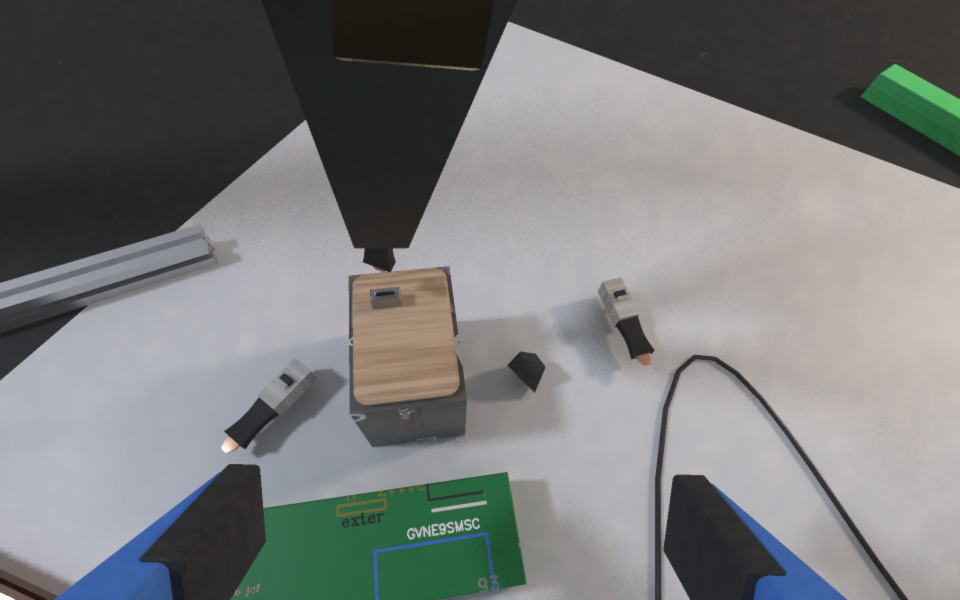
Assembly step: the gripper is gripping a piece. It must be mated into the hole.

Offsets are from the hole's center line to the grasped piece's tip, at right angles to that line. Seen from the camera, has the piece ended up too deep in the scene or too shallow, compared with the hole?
Too deep
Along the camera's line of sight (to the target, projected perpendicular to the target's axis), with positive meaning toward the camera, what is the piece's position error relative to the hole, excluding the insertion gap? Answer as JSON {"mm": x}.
{"mm": -5.0}
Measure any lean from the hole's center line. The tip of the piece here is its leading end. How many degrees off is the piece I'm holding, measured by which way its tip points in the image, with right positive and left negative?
-6°
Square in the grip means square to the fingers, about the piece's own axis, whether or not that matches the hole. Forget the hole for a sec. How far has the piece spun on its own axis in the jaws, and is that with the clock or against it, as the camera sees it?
26 degrees with the clock
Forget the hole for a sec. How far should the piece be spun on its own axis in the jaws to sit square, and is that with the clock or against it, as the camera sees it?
26 degrees against the clock
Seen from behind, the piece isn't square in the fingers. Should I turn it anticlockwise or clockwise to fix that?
anticlockwise
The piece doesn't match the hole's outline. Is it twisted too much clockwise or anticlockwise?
clockwise
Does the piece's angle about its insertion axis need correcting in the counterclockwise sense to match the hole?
Yes.
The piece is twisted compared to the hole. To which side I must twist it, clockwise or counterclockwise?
Counterclockwise
